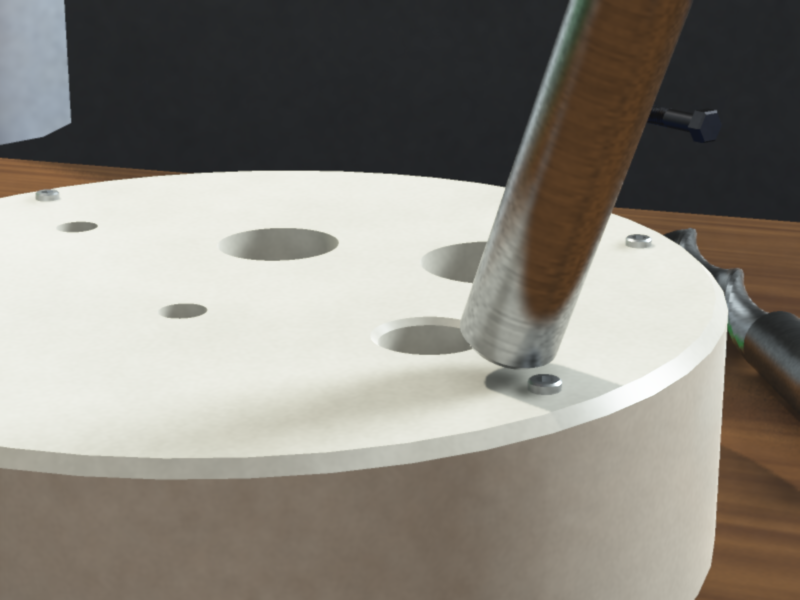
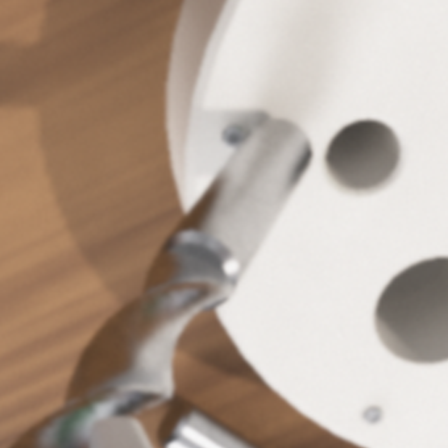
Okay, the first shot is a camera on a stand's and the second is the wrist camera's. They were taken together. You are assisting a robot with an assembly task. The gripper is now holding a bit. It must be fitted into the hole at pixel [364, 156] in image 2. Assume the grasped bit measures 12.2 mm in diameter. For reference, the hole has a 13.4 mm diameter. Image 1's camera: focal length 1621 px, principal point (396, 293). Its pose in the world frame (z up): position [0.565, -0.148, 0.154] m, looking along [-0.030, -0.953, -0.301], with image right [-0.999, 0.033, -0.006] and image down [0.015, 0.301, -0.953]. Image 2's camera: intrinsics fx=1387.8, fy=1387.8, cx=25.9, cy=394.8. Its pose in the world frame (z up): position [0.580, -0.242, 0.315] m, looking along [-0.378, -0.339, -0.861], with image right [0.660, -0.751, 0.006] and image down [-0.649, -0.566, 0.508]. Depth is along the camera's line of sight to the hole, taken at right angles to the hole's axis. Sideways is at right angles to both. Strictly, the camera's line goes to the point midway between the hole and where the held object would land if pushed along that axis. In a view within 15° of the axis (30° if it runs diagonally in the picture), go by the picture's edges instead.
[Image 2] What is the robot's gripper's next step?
Swing the bit's tail end 18.5° right and 12.1° away from the camera, pivoting on its leading end. Shift the bit 0.0121 m right and 0.0101 m away from the camera. Then push it straight in.
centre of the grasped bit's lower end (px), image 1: (506, 344)
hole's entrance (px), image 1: (429, 335)
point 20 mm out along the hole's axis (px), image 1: (429, 183)
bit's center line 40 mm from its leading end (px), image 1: (613, 48)
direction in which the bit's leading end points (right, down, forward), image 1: [-0.25, 0.80, 0.54]
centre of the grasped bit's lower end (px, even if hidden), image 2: (278, 150)
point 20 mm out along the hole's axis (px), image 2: (390, 201)
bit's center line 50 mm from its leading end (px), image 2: (200, 265)
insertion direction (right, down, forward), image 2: [-0.01, -0.51, 0.86]
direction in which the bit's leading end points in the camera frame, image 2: [0.37, -0.47, 0.80]
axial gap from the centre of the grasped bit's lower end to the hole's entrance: 0.0033 m
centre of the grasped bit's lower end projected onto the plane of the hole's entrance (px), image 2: (275, 143)
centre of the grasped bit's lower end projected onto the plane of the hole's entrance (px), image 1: (505, 369)
